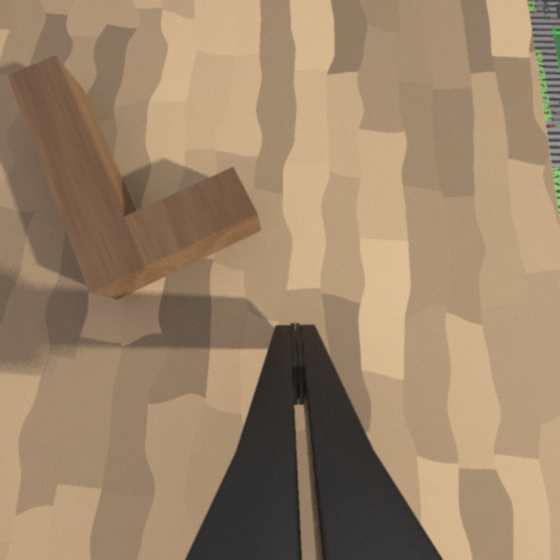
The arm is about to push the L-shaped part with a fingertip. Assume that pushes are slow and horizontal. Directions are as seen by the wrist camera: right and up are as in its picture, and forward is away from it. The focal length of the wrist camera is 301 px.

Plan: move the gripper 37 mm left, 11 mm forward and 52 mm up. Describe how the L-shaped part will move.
It slides, and turns counterclockwise by about 10° (seen from above).

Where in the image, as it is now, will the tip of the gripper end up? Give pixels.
[200, 205]

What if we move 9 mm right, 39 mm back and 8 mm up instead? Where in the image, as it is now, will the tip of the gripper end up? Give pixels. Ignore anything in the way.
[342, 339]

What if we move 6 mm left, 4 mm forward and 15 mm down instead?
[278, 376]
